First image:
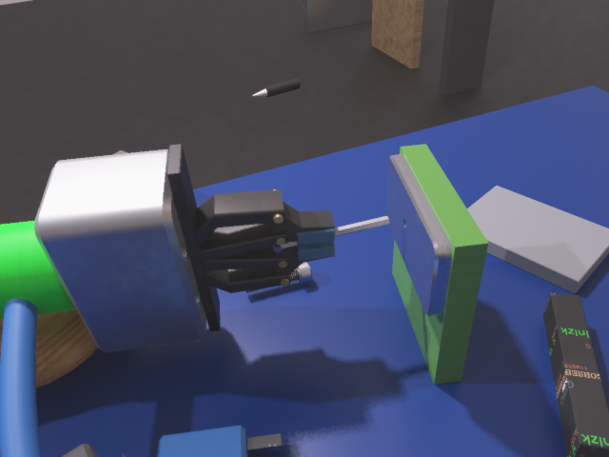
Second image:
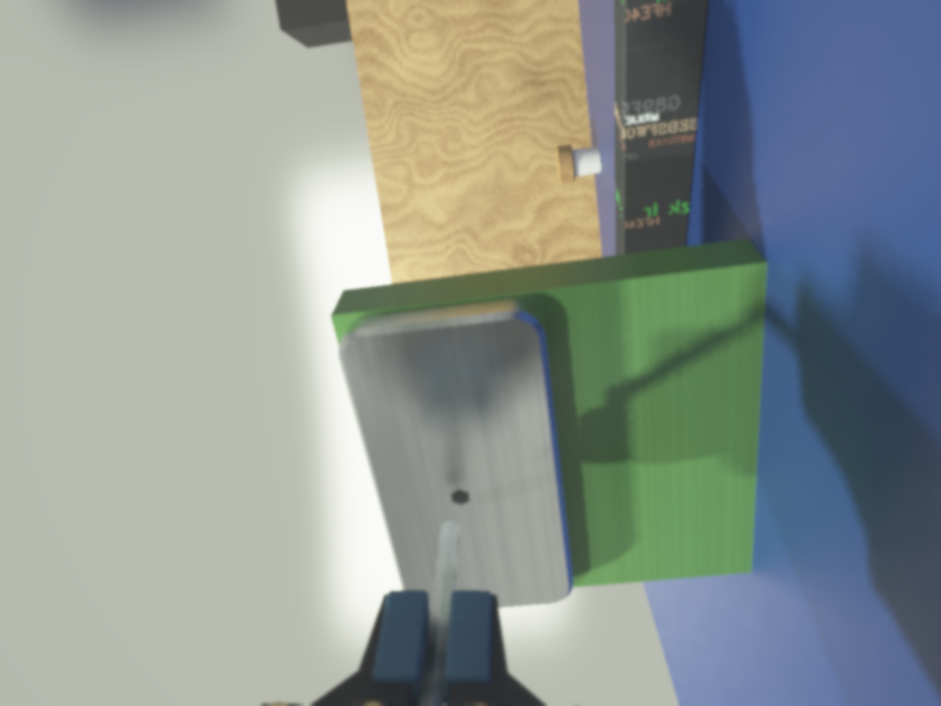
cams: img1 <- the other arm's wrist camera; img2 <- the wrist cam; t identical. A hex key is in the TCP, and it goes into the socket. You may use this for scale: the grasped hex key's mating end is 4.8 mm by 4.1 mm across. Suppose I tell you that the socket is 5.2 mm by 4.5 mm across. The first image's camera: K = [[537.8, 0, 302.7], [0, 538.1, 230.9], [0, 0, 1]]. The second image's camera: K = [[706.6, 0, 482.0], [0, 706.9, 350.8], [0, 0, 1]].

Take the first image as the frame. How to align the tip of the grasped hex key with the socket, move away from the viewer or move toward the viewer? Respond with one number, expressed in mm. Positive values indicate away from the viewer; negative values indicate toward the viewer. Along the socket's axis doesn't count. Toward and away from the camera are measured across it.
0.0

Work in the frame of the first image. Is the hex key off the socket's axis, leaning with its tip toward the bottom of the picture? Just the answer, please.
no

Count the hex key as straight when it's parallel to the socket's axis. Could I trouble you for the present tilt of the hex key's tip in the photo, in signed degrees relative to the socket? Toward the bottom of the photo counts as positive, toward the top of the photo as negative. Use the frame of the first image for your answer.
-6°

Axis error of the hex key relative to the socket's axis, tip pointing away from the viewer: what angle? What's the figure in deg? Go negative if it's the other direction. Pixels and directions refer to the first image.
+6

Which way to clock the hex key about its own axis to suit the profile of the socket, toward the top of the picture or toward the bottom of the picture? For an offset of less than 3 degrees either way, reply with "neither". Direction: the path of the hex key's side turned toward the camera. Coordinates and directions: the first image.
up

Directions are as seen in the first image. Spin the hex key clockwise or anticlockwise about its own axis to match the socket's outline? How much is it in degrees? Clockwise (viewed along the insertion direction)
anticlockwise, 7 degrees

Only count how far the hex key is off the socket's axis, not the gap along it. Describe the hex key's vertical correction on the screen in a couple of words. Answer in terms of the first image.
Move it down

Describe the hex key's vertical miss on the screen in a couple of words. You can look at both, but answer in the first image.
Too far up
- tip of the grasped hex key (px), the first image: x=388, y=220
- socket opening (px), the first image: x=404, y=223
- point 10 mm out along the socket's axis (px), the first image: x=386, y=225
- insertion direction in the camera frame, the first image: [0.99, -0.11, 0.06]
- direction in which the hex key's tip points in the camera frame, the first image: [0.96, -0.22, 0.16]
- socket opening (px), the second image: x=460, y=497
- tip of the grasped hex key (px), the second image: x=450, y=527
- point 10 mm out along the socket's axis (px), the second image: x=458, y=525
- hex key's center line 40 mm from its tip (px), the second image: x=437, y=653
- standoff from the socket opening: 8.7 mm
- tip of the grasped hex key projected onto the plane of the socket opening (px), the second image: x=452, y=503
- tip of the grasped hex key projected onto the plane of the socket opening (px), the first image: x=404, y=218

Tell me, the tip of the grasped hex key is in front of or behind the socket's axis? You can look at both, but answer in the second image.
behind
